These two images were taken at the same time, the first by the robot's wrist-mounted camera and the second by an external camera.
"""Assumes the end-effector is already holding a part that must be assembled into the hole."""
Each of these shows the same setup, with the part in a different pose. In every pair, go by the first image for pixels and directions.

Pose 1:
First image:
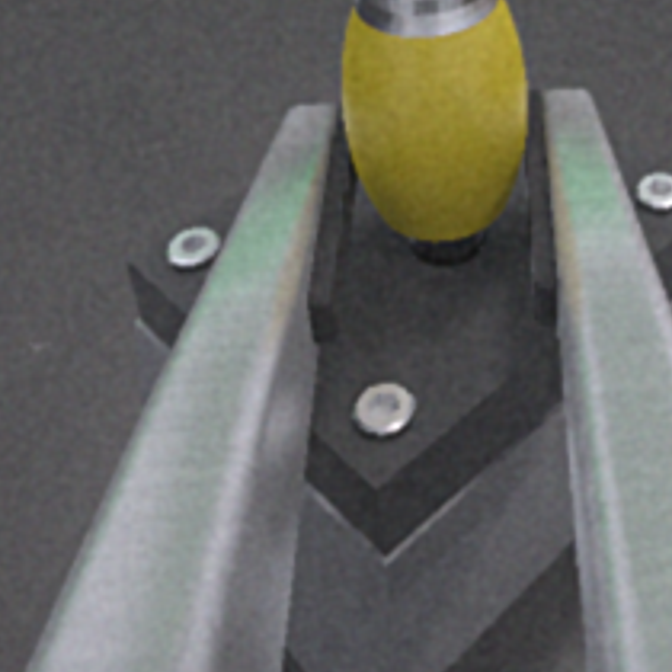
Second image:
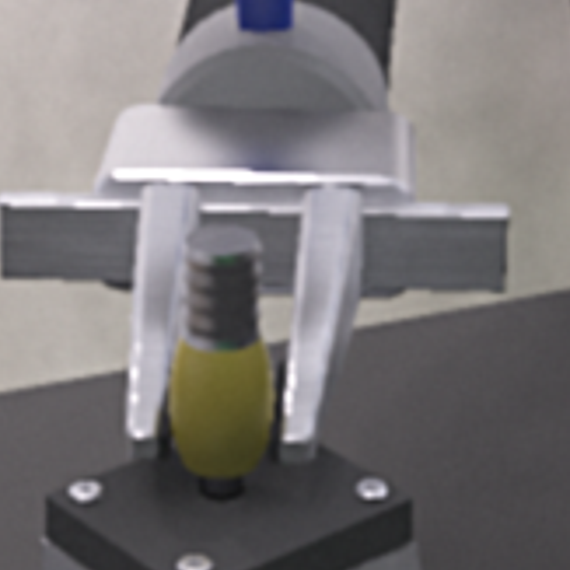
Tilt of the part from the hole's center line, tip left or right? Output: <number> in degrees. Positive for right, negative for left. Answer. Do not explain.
0

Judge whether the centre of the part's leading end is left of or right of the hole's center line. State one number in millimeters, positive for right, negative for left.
0

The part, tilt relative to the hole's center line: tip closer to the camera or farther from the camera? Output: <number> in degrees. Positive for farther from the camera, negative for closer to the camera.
0

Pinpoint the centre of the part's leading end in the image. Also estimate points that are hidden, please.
[447, 234]

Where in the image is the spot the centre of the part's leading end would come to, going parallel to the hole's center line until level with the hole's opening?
[447, 240]

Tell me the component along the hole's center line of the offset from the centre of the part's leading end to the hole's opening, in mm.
1

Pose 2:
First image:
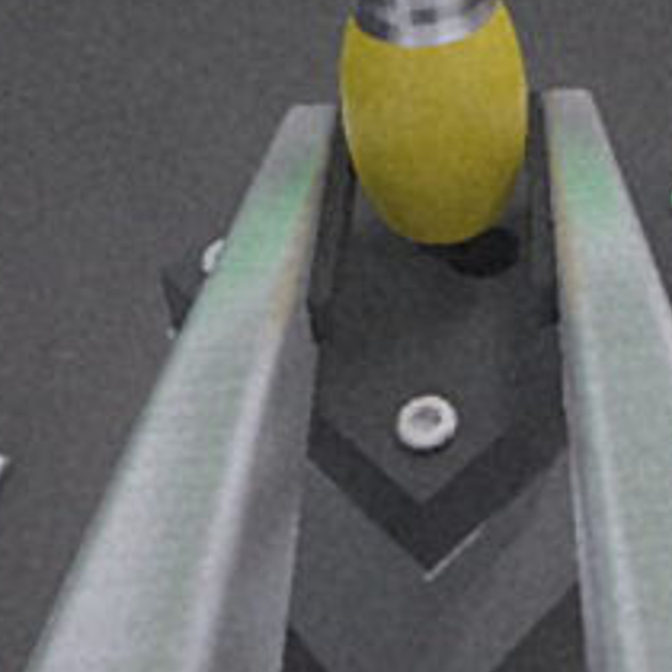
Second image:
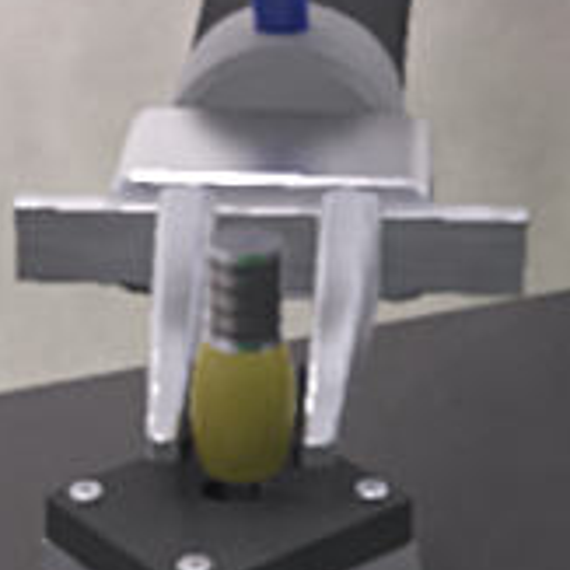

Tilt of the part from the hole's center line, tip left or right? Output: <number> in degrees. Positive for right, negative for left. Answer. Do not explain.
1

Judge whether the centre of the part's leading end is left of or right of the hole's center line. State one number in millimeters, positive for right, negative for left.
-4

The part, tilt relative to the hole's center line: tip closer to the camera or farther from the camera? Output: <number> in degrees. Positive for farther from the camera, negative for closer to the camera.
2

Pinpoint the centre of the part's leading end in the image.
[448, 233]

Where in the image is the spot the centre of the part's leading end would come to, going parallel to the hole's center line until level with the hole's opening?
[449, 239]

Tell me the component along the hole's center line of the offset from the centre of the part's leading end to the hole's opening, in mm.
1

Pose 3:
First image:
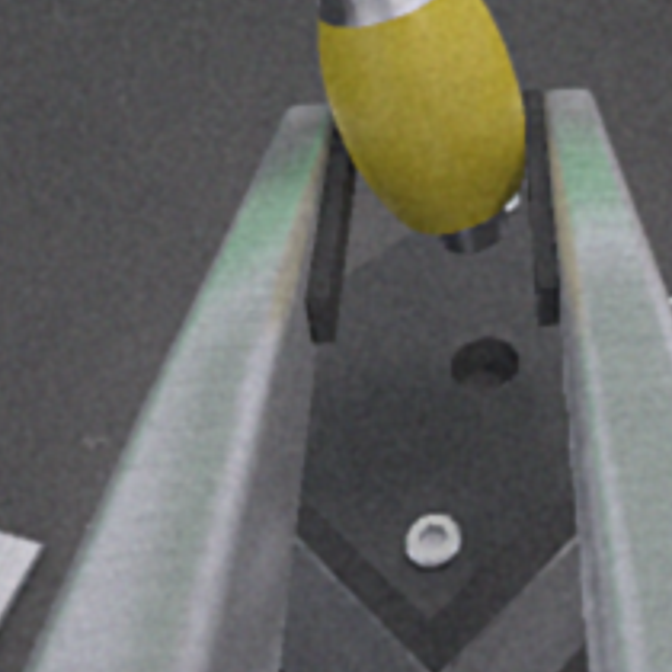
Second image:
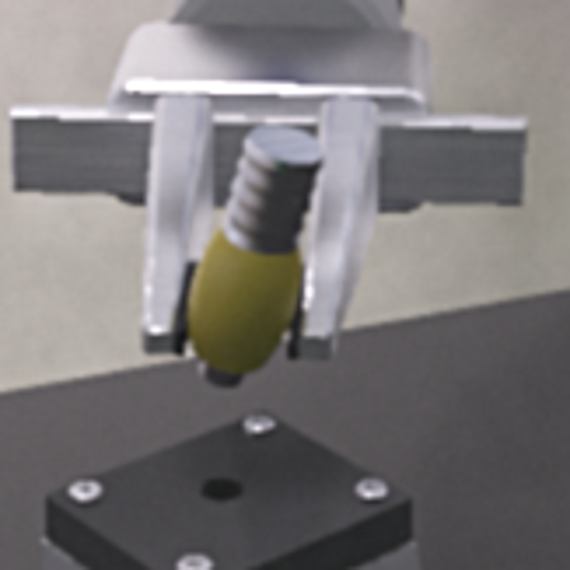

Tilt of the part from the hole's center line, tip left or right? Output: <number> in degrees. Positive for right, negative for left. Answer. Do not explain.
14

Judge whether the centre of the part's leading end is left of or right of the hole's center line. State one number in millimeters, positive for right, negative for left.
0

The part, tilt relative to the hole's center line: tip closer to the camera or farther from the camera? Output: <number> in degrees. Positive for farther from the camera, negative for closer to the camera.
-6

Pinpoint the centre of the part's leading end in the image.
[476, 231]

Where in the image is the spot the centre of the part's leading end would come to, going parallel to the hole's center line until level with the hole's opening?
[486, 375]

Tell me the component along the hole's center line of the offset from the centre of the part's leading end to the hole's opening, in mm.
23
